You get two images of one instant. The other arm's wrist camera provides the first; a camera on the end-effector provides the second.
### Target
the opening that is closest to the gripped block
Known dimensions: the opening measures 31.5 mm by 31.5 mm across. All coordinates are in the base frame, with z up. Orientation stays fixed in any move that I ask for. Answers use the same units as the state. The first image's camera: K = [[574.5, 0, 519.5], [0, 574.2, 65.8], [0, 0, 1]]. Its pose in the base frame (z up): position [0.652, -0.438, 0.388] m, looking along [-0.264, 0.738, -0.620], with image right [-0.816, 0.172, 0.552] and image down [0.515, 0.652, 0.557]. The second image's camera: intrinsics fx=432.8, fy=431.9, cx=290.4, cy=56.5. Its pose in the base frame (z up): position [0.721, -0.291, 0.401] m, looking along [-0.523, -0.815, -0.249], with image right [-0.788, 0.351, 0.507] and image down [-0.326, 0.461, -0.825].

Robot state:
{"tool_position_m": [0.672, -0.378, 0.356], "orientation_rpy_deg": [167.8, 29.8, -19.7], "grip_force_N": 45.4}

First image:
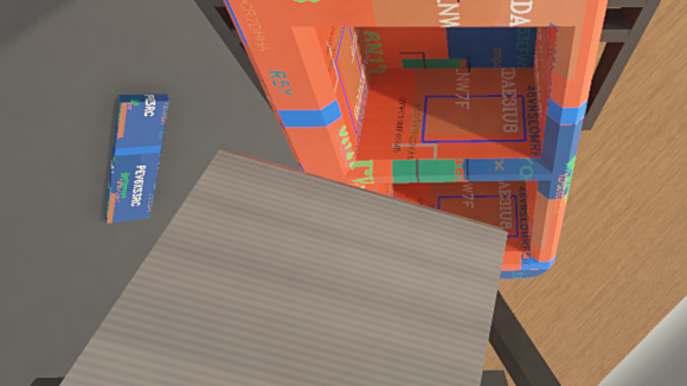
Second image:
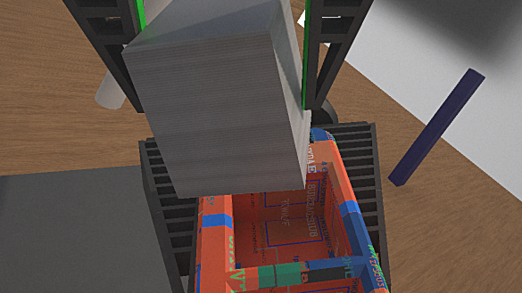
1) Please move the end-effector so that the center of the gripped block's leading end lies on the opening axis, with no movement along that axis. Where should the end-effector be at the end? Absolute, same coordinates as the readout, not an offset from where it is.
[0.664, -0.376, 0.361]

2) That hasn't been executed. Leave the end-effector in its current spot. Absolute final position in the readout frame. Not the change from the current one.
[0.672, -0.378, 0.356]
